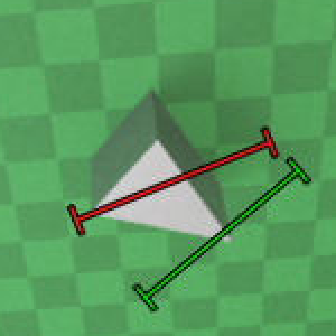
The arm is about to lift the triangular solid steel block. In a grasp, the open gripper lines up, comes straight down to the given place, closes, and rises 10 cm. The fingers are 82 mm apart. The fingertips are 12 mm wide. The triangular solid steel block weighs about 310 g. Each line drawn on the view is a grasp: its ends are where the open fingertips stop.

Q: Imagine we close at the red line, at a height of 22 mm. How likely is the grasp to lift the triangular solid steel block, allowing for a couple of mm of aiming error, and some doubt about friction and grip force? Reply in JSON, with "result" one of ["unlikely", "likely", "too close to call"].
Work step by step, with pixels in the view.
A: Open fingertips: [76, 220] and [269, 142]
Way in: clear.
The fingers overlap it by 14 mm from their tips.
Width at the pads: 27 mm
Once gripped, the pads press on it about 20° from head-on.
Weight: about 310 g
Center of mass: [157, 171], 5 mm horizontally from the middle of where it's gripped
The pads can hold that.
Answer: {"result": "likely"}
